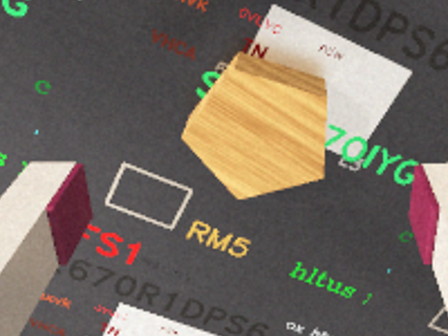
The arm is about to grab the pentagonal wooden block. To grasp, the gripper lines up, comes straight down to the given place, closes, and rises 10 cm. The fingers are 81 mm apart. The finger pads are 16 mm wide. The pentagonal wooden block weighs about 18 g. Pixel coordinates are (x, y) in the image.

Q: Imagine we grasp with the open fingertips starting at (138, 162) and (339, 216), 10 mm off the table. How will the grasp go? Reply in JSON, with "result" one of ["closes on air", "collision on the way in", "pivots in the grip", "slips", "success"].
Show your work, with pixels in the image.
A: Way in: clear.
The fingers overlap it by 6 mm from their tips.
They meet a corner or a slope.
That's too steep for friction to hold.
Answer: {"result": "slips"}
